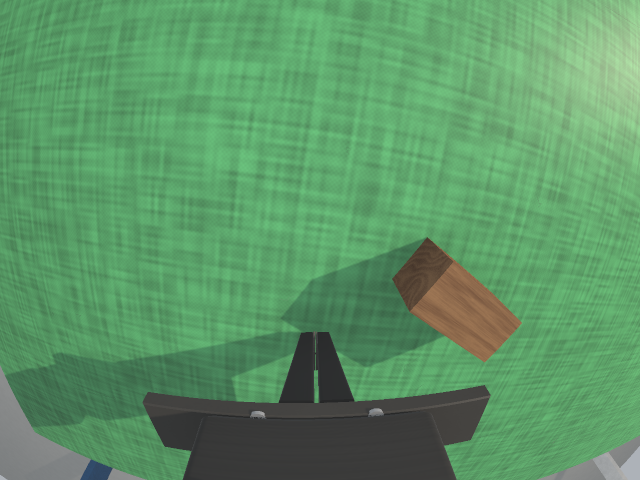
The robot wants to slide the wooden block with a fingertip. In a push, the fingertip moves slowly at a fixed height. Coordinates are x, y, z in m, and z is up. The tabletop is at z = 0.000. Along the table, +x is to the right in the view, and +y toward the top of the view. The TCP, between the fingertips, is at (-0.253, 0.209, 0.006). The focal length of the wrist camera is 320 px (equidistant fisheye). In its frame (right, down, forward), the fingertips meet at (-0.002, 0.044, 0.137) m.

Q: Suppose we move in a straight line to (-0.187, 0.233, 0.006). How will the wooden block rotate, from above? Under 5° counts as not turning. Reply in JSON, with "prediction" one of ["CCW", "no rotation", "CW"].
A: {"prediction": "CW"}
